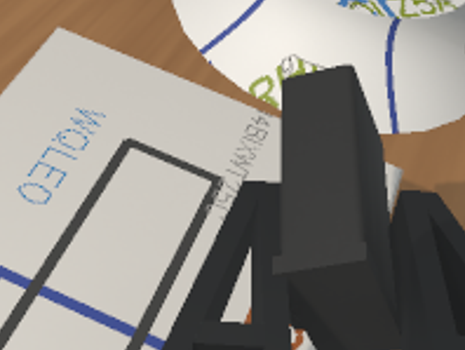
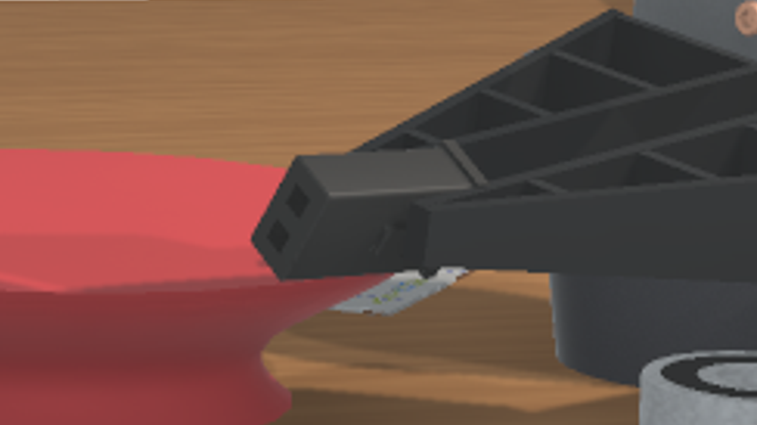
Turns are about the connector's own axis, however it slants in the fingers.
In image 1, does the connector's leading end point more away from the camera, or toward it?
away
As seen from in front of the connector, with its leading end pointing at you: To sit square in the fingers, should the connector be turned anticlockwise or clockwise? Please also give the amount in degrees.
anticlockwise, 25°
